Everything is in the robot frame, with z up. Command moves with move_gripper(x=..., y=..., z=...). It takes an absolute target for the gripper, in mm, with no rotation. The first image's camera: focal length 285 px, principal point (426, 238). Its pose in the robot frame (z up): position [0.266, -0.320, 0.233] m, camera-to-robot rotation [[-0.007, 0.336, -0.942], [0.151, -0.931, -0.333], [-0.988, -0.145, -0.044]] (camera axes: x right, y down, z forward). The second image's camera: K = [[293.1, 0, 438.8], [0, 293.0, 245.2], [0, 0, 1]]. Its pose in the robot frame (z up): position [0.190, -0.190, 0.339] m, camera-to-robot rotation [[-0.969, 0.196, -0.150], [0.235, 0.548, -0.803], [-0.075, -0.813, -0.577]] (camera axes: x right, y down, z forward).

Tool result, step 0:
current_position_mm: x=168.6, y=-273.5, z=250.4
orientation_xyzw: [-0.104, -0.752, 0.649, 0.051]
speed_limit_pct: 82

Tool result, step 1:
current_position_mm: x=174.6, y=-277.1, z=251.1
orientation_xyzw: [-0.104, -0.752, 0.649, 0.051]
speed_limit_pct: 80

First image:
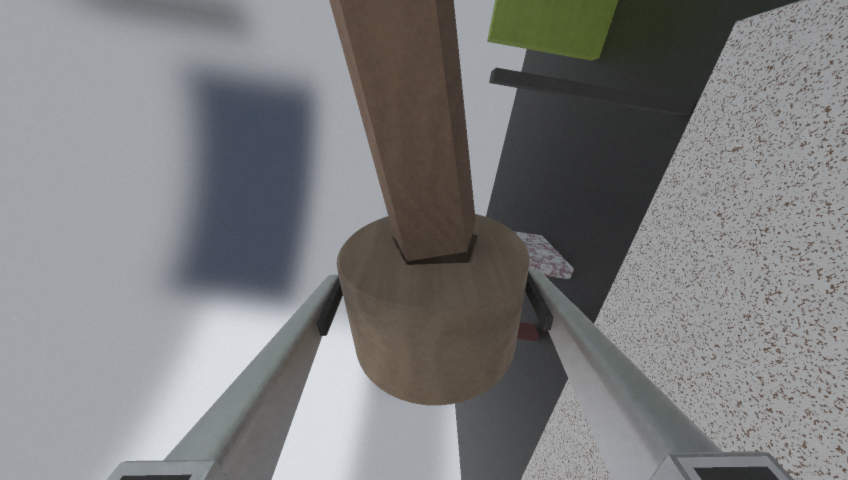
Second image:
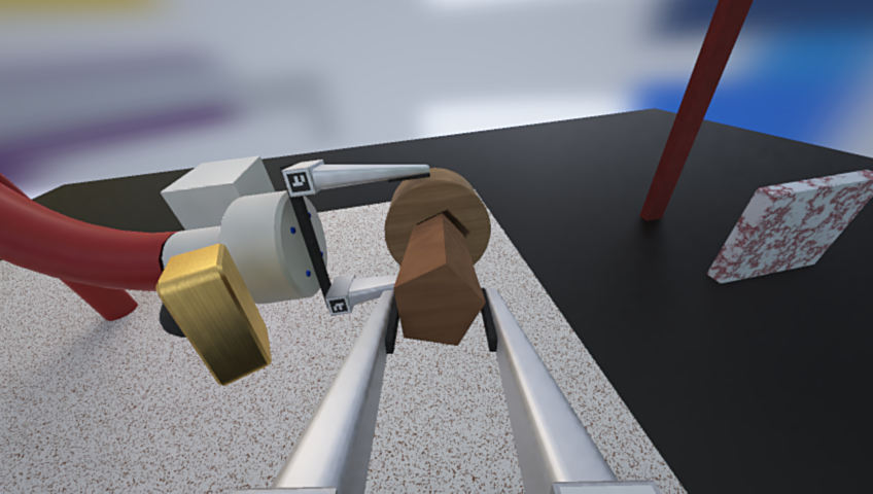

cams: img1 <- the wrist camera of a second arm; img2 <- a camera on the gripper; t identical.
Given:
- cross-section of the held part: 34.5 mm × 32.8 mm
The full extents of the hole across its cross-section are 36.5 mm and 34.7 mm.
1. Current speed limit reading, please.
80%
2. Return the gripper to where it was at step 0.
move_gripper(x=168.6, y=-273.5, z=250.4)
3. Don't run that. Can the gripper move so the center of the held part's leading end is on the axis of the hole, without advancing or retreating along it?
move_gripper(x=171.3, y=-276.5, z=250.6)
